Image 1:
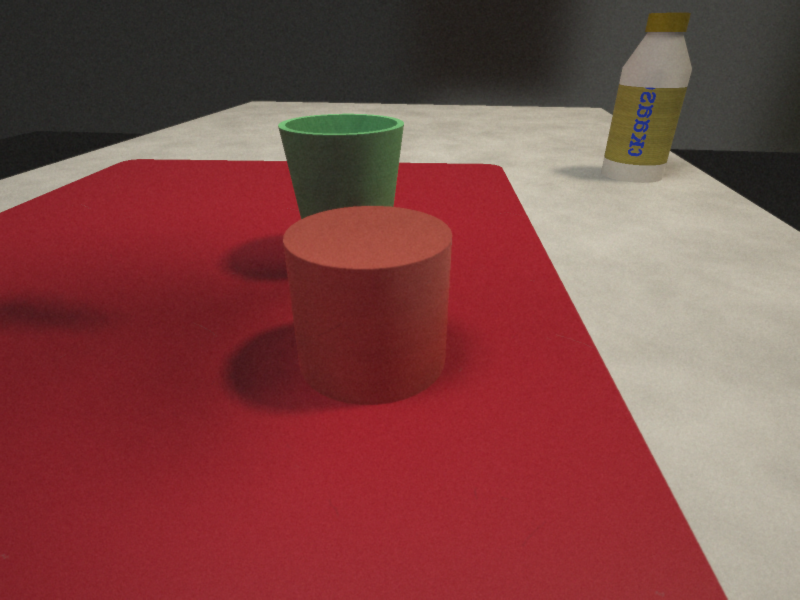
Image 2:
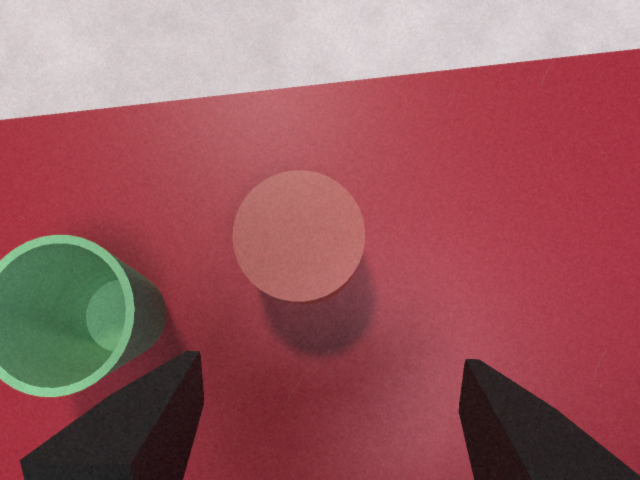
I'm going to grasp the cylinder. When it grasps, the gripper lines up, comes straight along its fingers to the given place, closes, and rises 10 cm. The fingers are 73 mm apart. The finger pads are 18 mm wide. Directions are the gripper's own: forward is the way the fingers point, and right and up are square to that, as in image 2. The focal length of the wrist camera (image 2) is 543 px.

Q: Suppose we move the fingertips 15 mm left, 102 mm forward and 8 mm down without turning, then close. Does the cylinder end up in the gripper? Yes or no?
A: Yes
